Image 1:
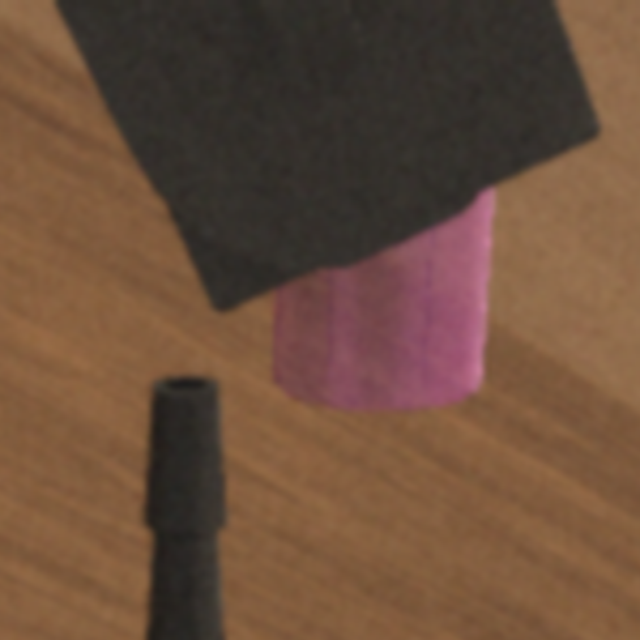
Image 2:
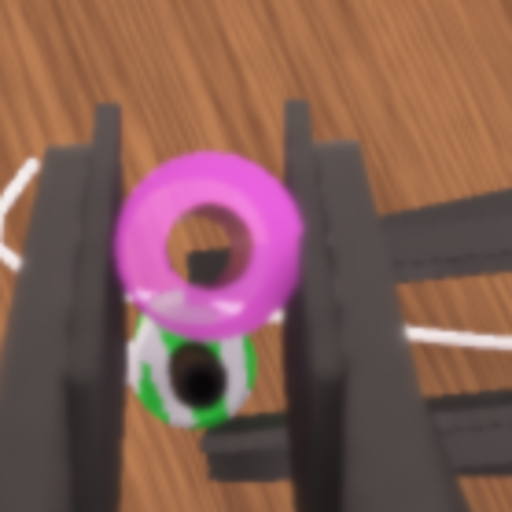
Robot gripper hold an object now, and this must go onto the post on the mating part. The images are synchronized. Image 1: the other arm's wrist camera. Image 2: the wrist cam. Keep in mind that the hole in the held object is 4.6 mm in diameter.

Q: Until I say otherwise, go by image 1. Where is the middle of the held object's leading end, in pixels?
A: [376, 383]
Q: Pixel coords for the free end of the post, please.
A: [185, 384]
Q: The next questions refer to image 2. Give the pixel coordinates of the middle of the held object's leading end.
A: [196, 251]
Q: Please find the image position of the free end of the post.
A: [201, 386]
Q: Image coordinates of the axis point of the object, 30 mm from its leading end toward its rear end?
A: [209, 247]
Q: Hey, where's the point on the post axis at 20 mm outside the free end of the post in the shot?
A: [210, 406]
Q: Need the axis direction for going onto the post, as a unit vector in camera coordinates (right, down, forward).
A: [-0.01, -0.04, 1.00]
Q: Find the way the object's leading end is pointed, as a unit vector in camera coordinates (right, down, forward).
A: [-0.01, -0.04, 1.00]
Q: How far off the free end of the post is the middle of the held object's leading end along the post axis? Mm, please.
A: 0.1 mm
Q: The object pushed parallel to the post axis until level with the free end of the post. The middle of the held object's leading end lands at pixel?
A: [196, 251]
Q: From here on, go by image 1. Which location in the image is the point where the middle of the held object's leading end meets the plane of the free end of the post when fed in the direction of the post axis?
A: [375, 386]
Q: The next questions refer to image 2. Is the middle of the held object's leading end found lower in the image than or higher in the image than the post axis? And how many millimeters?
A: Higher, 9.1 mm
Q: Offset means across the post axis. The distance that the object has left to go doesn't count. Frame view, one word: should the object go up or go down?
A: down
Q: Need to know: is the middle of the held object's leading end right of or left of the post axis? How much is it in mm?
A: Left, 0.3 mm
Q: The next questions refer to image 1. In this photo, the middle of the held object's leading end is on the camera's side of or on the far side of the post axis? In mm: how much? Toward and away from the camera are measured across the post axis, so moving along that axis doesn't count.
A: Camera's side, 0.2 mm
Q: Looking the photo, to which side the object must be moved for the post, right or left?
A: Left
